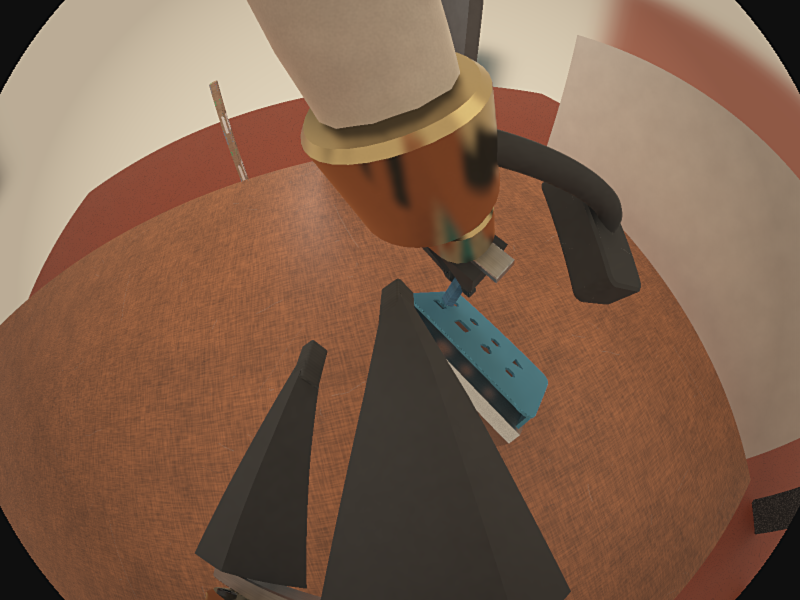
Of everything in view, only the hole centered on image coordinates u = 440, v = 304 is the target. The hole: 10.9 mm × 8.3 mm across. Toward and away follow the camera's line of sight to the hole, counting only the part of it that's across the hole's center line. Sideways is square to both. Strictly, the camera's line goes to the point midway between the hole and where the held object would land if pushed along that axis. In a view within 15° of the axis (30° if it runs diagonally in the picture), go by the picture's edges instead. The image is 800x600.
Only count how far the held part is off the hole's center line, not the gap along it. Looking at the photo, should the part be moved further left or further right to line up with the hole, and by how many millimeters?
Further left, 4.0 mm

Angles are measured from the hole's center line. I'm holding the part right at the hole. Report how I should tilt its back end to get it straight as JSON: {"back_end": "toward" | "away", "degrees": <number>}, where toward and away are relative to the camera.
{"back_end": "away", "degrees": 10}

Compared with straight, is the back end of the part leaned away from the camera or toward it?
Toward the camera

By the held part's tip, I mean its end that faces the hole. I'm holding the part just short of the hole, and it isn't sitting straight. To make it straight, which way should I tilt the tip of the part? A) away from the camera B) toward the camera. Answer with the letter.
B

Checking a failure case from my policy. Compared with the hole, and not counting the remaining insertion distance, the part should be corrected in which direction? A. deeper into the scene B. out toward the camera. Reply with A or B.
B
